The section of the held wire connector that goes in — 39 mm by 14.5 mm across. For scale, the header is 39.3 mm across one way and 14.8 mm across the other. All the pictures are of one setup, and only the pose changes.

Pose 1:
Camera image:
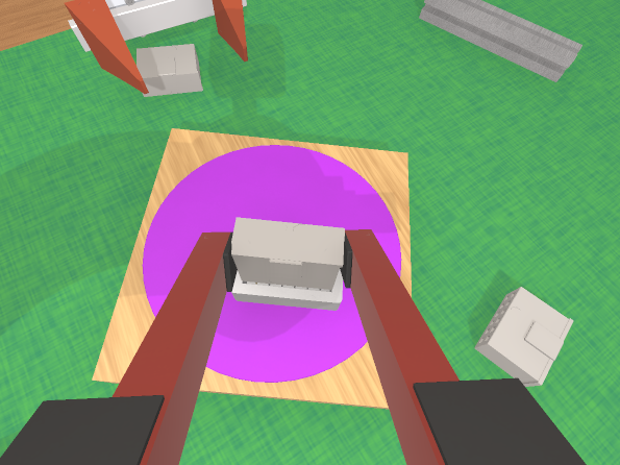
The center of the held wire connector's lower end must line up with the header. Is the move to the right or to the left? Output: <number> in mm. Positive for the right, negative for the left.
0.0
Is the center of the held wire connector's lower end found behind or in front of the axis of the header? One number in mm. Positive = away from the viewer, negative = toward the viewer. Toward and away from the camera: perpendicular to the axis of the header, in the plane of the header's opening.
0.0
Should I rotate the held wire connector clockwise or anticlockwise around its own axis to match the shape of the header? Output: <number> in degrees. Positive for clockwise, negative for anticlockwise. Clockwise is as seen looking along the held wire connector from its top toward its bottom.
0
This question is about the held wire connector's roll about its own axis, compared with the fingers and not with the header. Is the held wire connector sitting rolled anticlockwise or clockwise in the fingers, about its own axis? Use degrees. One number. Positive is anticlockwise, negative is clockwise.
-8
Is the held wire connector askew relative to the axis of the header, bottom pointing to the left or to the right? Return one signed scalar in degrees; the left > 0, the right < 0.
0
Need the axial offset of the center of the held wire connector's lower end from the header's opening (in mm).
2.6 mm

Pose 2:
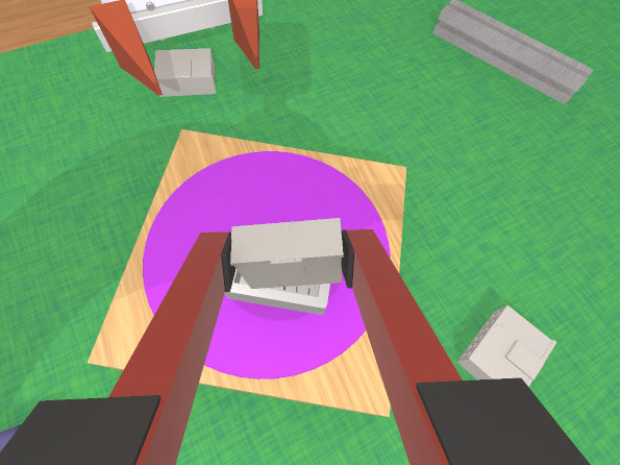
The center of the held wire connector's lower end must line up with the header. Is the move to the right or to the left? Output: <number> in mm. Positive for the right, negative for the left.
-7.7
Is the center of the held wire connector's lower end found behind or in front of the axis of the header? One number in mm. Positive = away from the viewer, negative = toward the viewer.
-2.0
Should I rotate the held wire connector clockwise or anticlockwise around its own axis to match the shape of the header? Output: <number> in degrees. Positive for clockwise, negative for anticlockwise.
12
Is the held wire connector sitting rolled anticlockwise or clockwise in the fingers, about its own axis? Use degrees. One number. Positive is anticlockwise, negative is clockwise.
0
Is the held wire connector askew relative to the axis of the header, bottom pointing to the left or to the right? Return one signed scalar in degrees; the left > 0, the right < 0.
-8
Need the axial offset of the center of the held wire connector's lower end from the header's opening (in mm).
10.8 mm

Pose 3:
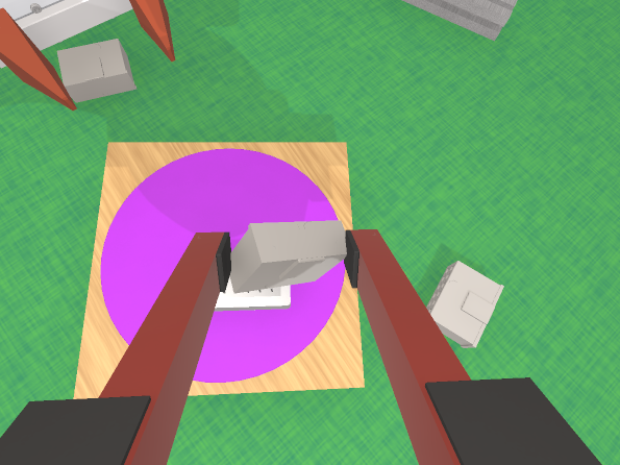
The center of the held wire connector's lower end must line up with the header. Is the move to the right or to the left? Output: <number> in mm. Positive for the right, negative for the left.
-16.7
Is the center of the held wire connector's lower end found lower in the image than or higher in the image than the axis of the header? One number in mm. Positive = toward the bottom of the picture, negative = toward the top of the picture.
-0.8
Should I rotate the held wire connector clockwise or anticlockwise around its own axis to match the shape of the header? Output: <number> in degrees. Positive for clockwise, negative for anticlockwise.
15
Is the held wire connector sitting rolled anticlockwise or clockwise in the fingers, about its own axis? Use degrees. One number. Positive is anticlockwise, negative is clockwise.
18
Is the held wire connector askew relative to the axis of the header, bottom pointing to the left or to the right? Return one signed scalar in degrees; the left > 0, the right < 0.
26
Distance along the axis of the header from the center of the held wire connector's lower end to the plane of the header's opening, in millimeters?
Unclear from nearly end-on: roughly 10 to 28 mm. A look from the side would settle it.
